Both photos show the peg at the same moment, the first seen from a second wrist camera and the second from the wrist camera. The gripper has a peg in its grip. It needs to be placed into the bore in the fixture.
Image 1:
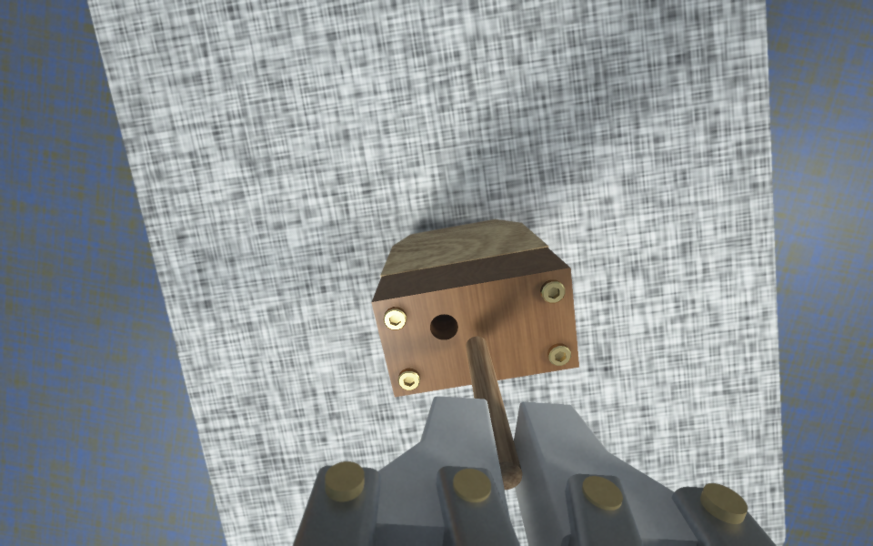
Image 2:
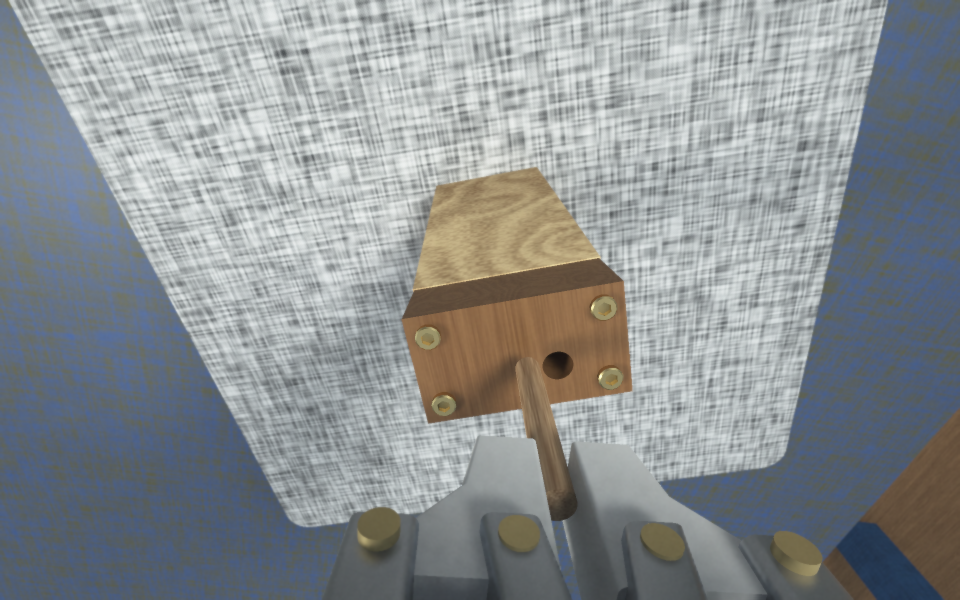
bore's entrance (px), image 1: (444, 327)
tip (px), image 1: (476, 346)
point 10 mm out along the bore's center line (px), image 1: (445, 344)
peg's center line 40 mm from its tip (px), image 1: (501, 460)
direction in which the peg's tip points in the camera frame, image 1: [-0.01, -0.31, 0.95]
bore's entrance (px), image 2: (557, 365)
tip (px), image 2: (527, 368)
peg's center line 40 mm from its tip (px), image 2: (553, 488)
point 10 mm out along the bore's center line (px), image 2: (565, 385)
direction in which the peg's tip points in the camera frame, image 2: [0.00, -0.31, 0.95]
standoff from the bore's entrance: 6 mm
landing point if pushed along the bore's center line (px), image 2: (524, 356)
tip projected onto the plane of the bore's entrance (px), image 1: (474, 335)
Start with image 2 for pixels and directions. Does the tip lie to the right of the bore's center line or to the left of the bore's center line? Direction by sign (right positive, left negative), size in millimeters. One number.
-7
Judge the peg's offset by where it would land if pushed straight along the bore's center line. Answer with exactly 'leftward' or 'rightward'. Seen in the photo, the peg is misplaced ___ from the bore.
leftward
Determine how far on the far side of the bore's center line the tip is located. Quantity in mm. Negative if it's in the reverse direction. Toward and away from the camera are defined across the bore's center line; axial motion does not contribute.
-5
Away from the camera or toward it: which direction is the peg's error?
Toward the camera.
